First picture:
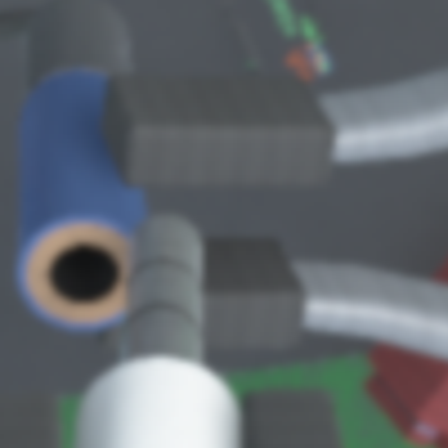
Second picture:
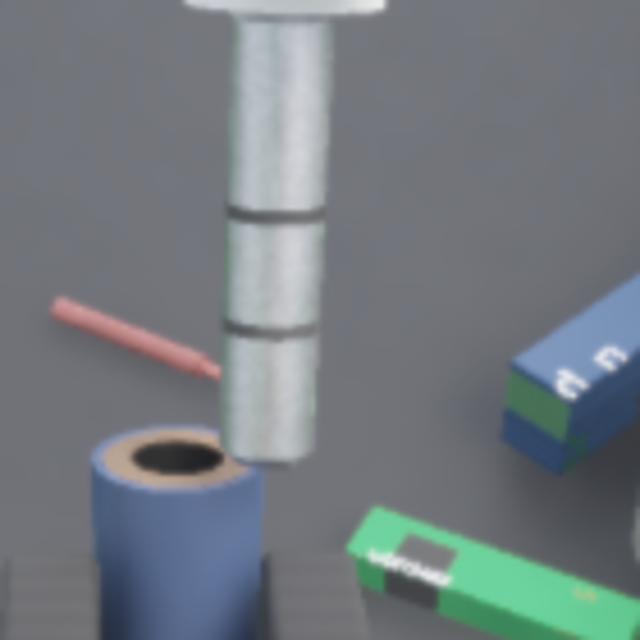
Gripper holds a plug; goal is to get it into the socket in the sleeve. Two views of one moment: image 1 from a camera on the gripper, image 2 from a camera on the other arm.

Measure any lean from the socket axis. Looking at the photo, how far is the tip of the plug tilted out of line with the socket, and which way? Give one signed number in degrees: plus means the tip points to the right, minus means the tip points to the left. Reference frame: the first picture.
4°
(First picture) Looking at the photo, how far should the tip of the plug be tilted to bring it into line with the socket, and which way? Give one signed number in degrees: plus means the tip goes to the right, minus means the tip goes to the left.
-4°
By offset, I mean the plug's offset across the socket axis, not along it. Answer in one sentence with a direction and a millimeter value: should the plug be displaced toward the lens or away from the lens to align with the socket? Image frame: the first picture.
It should be displaced 4.4 mm away from the lens.
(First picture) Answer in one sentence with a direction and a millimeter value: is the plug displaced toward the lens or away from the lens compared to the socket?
It is displaced 4.4 mm toward the lens.
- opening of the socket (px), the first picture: (84, 273)
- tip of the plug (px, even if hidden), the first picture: (164, 241)
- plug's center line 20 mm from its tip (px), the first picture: (161, 359)
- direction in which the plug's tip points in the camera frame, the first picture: [0.07, -0.46, 0.88]
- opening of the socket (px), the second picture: (177, 458)
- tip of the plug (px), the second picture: (264, 458)
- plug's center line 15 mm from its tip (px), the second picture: (273, 239)
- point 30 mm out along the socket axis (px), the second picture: (180, 32)
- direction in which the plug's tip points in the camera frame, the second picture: [-0.01, 0.95, 0.31]
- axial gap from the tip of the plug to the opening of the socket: 2.6 mm
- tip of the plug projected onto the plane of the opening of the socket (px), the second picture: (263, 494)
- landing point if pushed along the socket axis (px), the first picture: (163, 226)
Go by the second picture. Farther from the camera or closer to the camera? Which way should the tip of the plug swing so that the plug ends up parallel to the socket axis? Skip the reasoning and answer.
farther
